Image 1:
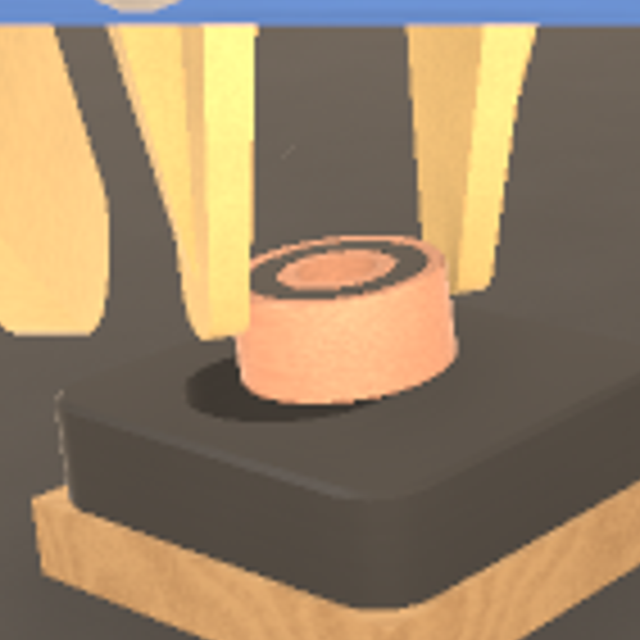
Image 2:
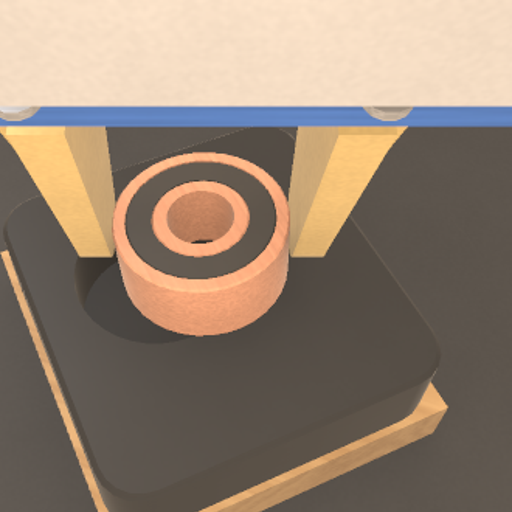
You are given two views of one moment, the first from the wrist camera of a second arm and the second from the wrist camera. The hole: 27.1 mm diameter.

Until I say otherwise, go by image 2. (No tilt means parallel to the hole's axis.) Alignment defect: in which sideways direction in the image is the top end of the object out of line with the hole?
Left
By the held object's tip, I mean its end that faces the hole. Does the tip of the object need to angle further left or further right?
Further left
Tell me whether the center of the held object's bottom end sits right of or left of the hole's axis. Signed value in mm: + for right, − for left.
8
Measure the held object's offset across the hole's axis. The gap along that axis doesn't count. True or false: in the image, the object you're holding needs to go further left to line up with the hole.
True
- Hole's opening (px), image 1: (293, 381)
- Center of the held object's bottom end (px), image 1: (349, 361)
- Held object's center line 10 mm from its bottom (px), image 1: (338, 285)
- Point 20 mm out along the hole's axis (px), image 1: (279, 223)
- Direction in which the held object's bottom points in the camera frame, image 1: [0.08, 0.92, 0.37]
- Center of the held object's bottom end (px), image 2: (204, 264)
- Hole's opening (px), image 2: (157, 271)
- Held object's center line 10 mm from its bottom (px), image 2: (201, 225)
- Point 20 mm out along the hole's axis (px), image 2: (151, 189)
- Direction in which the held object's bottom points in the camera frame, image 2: [0.06, 0.57, 0.82]
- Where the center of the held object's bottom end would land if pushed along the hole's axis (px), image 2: (204, 267)
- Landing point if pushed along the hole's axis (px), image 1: (349, 368)
